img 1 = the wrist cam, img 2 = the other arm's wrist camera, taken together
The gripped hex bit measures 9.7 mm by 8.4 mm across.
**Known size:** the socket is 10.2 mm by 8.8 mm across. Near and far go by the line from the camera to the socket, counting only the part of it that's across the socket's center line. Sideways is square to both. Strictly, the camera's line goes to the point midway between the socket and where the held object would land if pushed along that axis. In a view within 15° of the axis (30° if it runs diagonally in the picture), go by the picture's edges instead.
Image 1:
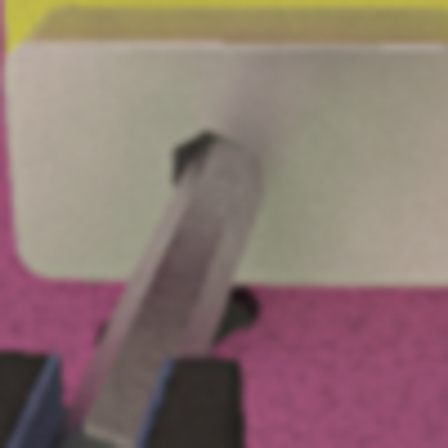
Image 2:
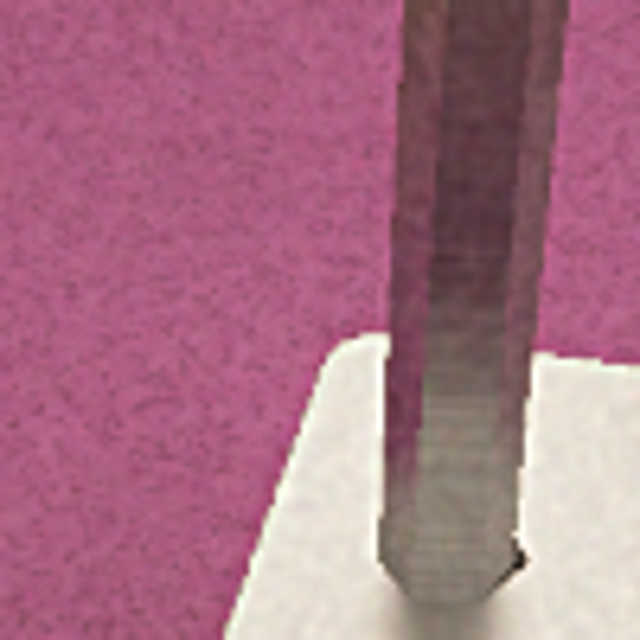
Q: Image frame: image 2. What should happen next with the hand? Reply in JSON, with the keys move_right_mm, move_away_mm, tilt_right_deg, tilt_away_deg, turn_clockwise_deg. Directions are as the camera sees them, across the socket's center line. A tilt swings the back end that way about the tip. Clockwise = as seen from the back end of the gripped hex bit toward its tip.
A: {"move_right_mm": 1.1, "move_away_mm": 2.0, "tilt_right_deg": -2, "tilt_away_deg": 0, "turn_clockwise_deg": 11}
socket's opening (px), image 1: x=209, y=169
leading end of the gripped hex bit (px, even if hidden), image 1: x=227, y=177
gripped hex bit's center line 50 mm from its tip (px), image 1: x=154, y=346
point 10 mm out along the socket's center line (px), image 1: x=196, y=200
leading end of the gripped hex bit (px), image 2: x=445, y=568
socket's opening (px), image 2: x=461, y=553
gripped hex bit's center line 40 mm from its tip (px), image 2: x=479, y=90
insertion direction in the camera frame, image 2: [-0.06, 0.66, 0.75]
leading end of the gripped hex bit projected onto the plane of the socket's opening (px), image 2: x=445, y=571
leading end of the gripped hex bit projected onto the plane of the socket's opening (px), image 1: x=227, y=176
